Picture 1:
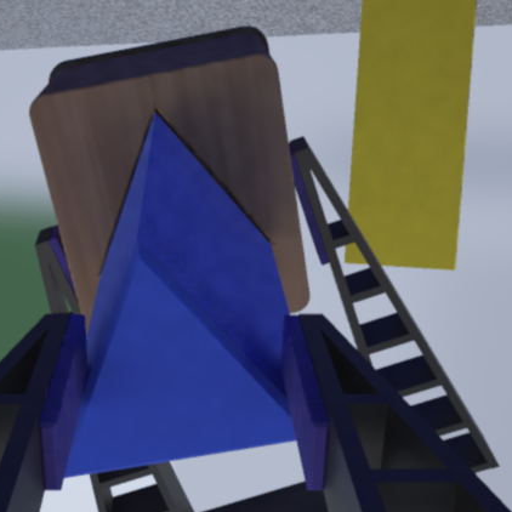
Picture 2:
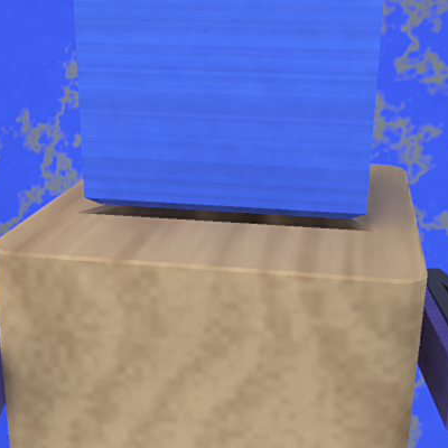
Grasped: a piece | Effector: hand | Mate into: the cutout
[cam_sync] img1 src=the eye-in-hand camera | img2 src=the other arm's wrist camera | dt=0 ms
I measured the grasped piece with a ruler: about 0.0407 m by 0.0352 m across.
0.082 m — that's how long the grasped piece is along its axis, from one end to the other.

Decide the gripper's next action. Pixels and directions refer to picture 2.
It's lined up and straight, so push it straight in.
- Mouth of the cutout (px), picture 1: (176, 210)
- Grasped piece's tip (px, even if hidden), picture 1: (175, 211)
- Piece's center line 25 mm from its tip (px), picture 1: (174, 250)
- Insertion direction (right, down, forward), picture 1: [-0.01, -0.40, 0.91]
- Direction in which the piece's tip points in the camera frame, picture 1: [-0.01, -0.41, 0.91]
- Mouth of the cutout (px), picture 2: (233, 199)
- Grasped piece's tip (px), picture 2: (233, 192)
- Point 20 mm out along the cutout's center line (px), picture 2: (236, 68)
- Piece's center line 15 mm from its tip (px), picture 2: (235, 95)
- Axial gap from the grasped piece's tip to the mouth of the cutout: 1 mm
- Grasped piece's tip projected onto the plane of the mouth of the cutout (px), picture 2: (233, 199)
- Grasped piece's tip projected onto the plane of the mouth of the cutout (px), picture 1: (175, 210)
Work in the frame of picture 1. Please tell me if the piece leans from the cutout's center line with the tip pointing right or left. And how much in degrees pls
0°
